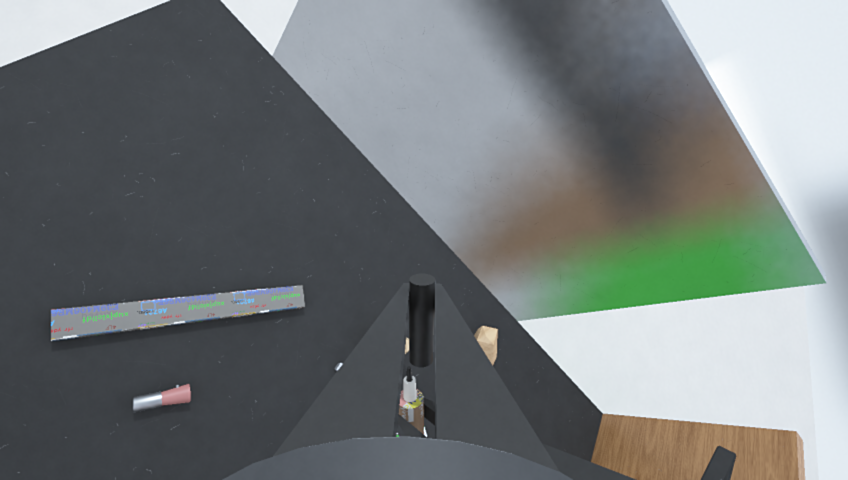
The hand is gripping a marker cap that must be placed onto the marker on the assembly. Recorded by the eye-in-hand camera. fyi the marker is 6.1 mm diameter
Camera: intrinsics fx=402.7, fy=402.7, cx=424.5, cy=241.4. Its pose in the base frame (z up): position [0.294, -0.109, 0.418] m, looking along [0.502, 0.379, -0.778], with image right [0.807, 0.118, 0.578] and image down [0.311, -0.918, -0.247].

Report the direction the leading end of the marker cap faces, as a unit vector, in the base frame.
[0.46, -0.71, -0.53]

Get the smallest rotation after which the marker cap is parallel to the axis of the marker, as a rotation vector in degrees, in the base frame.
[1, -1, 3]

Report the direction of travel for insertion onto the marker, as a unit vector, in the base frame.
[0.50, -0.68, -0.54]

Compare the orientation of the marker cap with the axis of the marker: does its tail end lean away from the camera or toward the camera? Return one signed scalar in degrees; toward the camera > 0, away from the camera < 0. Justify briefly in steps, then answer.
If it were straight, the marker cap would be seen about 49° from end-on
It's seen about 52° from end-on
Its tail end leans 52 - 49 = 3° away from the camera, so its leading end points toward the camera
Answer: -3

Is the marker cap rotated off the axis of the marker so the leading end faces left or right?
Left

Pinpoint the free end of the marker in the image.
(409,367)

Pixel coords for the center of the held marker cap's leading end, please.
(421,360)

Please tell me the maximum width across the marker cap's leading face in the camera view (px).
24 px

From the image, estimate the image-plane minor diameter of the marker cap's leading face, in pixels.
15 px

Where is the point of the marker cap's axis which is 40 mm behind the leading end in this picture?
(422,279)

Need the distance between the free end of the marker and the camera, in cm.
18.9 cm

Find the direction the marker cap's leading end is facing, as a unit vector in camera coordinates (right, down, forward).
[-0.02, 0.93, 0.37]

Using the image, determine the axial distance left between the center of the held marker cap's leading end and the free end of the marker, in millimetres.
4.4 mm

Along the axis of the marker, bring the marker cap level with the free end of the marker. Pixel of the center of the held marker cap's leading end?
(421,367)
